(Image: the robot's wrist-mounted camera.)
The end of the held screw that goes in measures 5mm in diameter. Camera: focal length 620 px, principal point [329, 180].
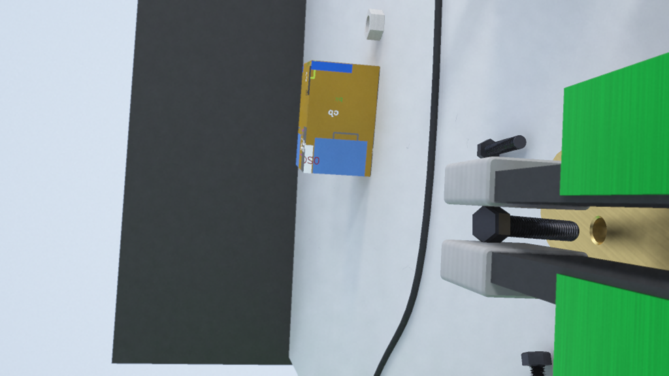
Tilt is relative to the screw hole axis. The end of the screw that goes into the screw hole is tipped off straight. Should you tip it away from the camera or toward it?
toward
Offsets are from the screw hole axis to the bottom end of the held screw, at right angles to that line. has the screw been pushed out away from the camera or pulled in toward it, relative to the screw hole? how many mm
pushed out away from the camera, 4.6 mm
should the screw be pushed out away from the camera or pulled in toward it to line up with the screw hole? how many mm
pulled in toward the camera, 4.6 mm
